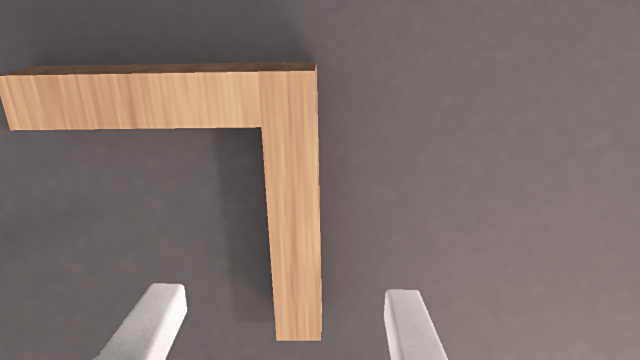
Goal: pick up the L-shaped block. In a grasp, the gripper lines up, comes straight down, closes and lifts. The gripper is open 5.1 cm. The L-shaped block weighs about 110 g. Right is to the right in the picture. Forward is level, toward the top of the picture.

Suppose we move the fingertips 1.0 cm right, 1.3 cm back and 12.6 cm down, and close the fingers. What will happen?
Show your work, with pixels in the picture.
Open fingertips: [278, 169] and [375, 171]
Their height above the table: 0.9 cm
Way in: a finger hits the L-shaped block at [266, 191].
Answer: A finger hits the L-shaped block on the way in.

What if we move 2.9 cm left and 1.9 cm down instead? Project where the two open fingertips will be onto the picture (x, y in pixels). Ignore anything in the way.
[108, 256] and [279, 261]

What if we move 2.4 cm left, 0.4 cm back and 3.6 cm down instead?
[146, 241] and [300, 245]

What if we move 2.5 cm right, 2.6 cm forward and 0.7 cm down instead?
[281, 195] and [489, 199]

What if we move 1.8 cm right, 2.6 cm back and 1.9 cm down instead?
[268, 330] and [430, 334]

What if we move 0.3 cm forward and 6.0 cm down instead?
[231, 191] and [367, 194]

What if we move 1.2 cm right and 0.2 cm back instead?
[234, 306] and [433, 311]
